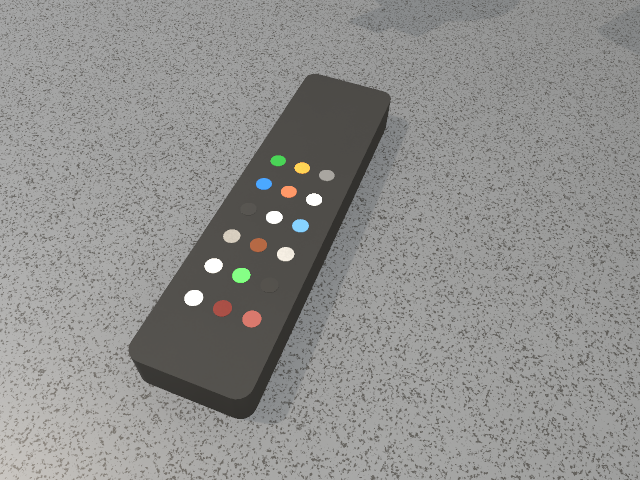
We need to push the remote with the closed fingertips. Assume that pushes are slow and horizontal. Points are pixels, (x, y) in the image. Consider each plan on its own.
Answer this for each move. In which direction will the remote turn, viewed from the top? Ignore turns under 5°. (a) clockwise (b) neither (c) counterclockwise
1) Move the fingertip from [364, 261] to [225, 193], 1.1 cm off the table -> a
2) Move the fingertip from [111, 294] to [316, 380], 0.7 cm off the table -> c
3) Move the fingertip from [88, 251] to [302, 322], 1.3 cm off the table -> c
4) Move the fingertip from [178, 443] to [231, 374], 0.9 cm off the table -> b
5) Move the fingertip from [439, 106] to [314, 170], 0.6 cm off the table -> c
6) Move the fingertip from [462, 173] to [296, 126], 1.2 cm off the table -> c
